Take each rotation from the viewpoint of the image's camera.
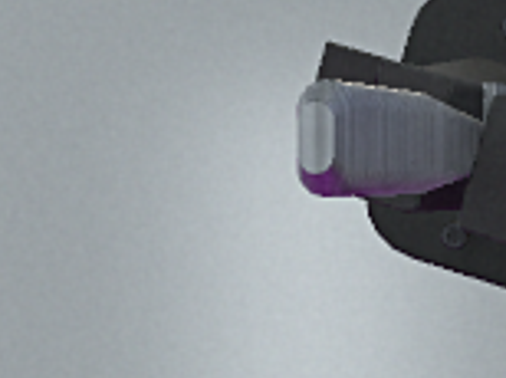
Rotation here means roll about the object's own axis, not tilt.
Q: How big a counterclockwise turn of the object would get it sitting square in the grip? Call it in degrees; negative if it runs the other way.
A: -16
